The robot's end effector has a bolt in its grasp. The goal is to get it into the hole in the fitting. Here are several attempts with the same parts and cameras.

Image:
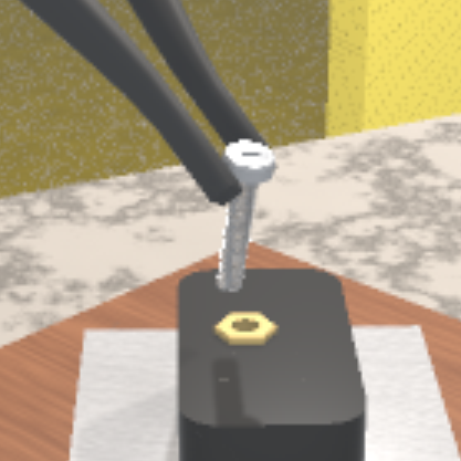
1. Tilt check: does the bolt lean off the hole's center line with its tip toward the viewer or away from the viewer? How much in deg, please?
Away, 11°
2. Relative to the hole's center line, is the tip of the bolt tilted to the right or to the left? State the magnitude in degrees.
Left, 8°

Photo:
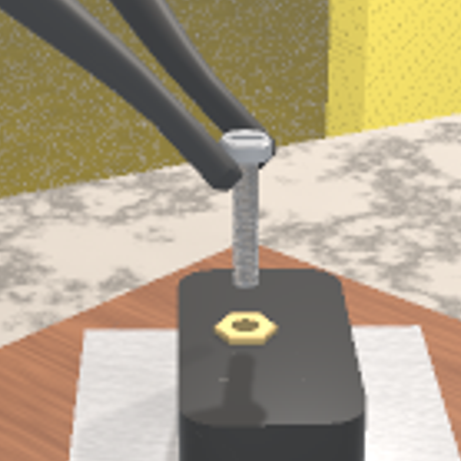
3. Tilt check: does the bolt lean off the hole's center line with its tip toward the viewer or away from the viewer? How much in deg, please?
0°
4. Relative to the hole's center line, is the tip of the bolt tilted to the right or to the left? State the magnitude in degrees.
0°

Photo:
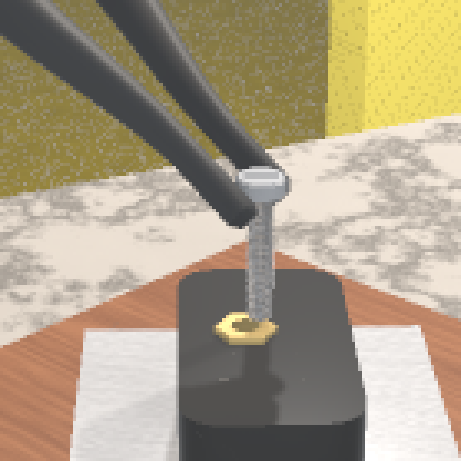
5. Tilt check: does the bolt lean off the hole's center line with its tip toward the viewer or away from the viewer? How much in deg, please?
0°
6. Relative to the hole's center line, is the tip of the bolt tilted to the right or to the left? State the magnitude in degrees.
0°

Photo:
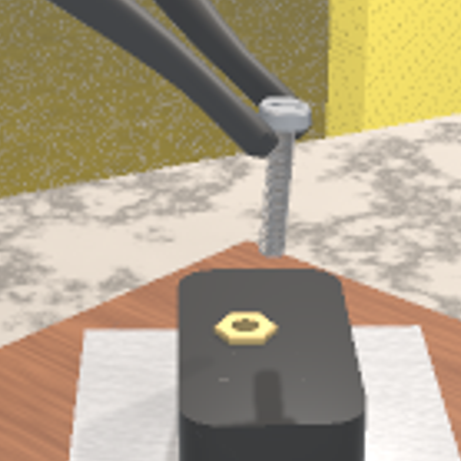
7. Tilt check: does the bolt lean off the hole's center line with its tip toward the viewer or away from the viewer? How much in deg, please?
0°
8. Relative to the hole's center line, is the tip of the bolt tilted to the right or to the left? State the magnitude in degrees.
Left, 4°

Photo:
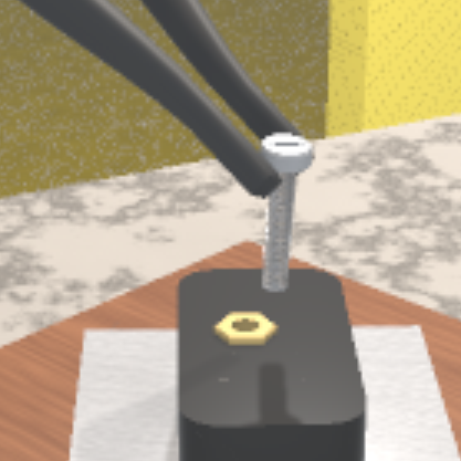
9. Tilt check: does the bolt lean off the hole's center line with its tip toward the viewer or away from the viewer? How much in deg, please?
Away, 4°
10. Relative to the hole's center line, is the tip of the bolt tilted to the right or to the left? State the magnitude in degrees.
Left, 4°

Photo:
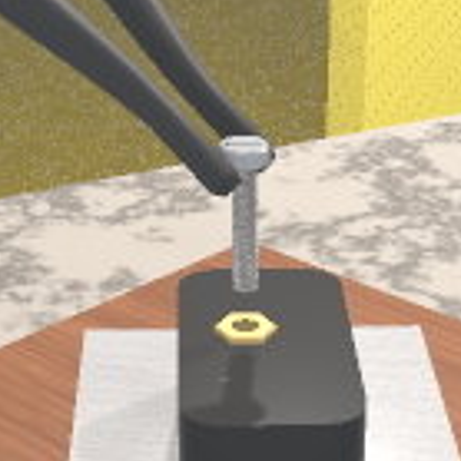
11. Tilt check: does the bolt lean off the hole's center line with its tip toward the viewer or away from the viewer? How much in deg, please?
0°
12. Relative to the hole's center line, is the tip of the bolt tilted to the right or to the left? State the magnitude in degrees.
Right, 1°

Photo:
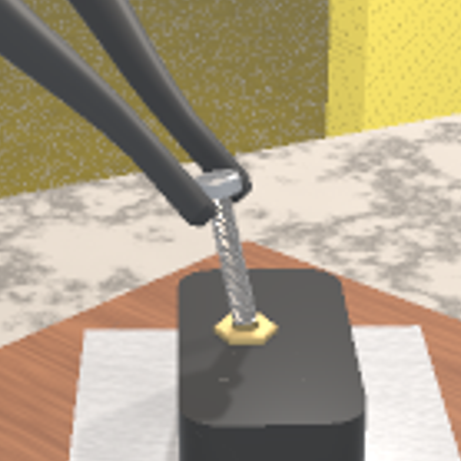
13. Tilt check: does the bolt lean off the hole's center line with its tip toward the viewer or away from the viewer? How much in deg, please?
Toward, 8°
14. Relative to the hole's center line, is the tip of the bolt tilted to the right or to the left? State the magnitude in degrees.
Right, 12°

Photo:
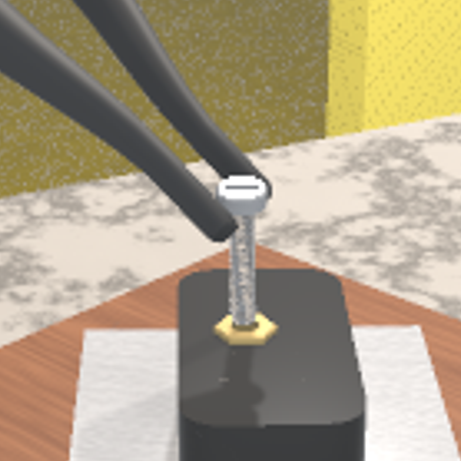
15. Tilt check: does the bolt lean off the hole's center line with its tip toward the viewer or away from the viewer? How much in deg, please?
Away, 7°
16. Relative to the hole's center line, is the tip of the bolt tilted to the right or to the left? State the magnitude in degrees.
Right, 1°
